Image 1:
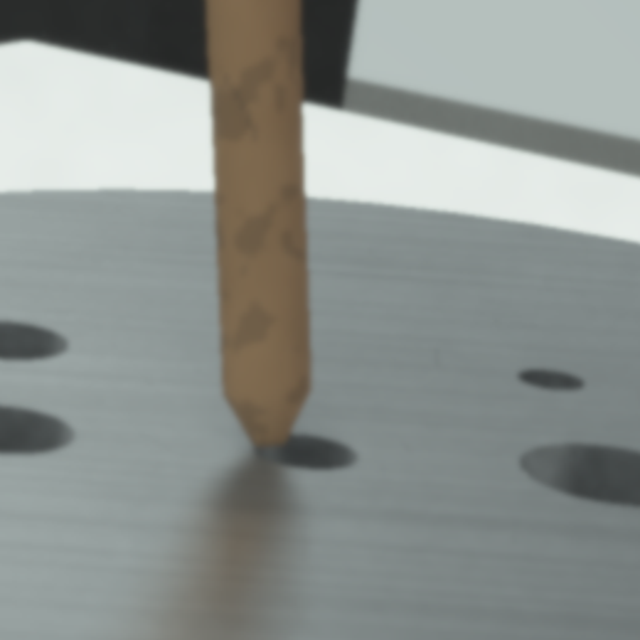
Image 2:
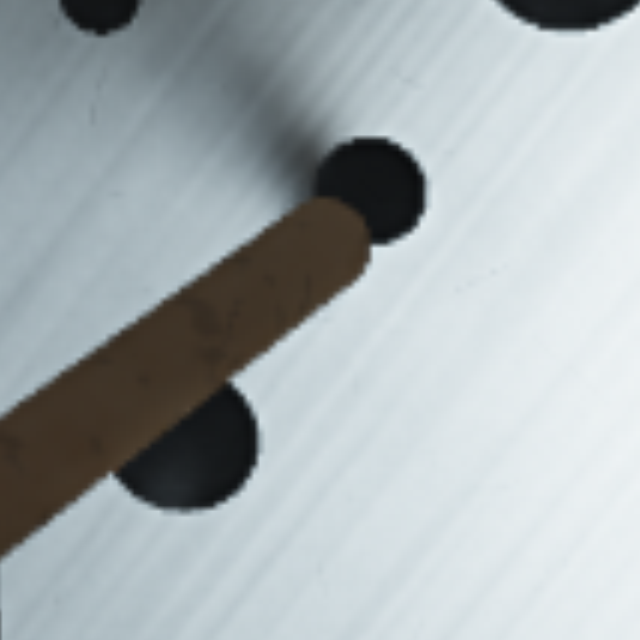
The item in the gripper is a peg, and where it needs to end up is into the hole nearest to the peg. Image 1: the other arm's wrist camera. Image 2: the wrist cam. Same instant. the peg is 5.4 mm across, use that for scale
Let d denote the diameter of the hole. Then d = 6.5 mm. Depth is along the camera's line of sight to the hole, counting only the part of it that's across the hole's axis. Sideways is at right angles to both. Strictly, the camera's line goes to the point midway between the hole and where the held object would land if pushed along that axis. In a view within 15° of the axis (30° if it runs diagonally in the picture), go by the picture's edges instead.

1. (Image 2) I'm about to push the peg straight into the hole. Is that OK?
Not yet. Swing the peg's tail end 13 degrees right and 7 degrees toward the camera, pivoting on its tip. Shift the peg 2.3 mm toward the camera. Then push it straight in.
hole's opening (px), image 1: (305, 451)
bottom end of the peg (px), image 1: (269, 443)
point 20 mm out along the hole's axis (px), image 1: (355, 124)
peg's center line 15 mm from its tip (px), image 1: (259, 195)
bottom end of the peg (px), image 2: (349, 226)
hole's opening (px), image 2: (371, 191)
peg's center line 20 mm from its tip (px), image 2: (192, 343)
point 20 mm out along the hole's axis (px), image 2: (309, 308)
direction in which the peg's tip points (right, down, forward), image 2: [0.25, -0.21, 0.95]
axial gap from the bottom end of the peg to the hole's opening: 0.4 mm
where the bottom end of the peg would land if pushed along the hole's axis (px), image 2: (350, 224)
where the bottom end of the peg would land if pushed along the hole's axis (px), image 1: (268, 449)
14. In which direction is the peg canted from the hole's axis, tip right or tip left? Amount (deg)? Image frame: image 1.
right, 10 degrees
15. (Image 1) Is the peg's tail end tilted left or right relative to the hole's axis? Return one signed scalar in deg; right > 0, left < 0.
-10
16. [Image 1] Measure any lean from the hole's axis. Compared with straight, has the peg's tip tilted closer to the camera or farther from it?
Closer to the camera.
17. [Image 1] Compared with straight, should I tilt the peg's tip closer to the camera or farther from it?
Farther from the camera.
